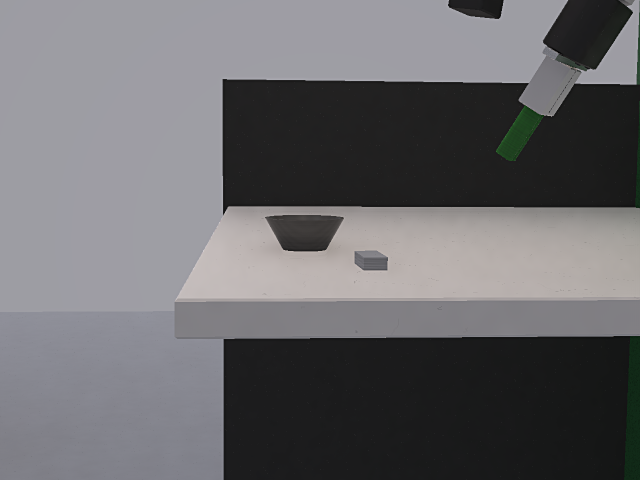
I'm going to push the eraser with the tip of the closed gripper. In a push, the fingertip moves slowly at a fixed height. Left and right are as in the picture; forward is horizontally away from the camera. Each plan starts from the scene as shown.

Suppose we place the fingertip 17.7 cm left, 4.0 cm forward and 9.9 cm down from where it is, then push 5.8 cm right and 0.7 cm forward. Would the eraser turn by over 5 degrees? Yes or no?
Yes

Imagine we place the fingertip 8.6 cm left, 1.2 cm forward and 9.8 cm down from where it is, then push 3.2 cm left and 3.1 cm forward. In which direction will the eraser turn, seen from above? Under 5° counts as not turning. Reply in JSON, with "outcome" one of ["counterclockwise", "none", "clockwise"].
{"outcome": "clockwise"}

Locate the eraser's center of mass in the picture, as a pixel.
(370, 260)

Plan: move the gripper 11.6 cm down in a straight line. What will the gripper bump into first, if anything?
The table

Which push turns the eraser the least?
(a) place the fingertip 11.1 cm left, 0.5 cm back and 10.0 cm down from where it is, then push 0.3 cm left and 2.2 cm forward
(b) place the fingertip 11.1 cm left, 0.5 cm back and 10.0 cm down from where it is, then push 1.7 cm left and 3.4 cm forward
(a)

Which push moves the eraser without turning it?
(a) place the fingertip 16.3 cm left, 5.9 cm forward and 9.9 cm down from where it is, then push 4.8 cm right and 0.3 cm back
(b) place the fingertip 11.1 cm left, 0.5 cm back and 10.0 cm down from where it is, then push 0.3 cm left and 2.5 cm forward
(b)

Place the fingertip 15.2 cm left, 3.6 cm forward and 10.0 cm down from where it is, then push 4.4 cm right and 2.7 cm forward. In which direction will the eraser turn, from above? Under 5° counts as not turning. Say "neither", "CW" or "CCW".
CW

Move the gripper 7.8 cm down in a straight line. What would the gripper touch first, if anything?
Nothing

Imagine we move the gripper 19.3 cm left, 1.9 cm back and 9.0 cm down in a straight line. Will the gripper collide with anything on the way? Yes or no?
No

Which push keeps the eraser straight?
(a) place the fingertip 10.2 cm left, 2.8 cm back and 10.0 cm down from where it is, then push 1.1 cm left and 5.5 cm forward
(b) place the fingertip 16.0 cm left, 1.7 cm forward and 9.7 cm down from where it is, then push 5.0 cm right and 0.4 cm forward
(a)
